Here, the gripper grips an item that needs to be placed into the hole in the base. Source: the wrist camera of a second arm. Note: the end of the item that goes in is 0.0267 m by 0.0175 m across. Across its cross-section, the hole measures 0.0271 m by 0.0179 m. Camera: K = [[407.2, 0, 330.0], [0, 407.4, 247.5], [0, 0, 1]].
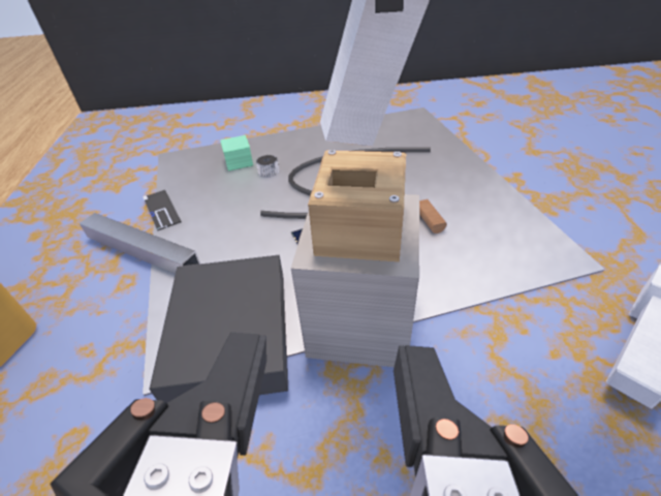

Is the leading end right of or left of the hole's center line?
Left
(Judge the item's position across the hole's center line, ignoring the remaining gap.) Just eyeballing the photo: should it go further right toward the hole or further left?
It should go further right.
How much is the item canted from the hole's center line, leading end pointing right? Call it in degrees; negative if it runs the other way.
-17
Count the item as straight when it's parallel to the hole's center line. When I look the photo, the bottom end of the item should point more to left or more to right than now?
right
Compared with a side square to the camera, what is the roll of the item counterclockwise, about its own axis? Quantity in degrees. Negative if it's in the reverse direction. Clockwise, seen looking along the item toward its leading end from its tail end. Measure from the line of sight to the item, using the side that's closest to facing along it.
22
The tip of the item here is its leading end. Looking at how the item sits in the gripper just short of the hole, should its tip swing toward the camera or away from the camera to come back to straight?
Its tip should swing 5° toward the camera.
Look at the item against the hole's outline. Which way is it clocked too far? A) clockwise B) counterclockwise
B
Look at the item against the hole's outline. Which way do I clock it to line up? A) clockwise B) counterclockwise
A
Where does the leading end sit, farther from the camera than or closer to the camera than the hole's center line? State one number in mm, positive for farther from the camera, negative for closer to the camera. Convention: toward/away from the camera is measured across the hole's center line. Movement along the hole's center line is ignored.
5
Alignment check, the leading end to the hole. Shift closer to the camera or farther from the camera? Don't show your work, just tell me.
Closer
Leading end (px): (345, 135)
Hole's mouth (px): (352, 177)
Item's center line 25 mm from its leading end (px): (359, 93)
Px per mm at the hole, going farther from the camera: 0.9
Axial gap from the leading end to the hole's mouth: 24 mm
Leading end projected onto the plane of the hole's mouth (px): (346, 172)
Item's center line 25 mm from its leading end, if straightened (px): (344, 90)
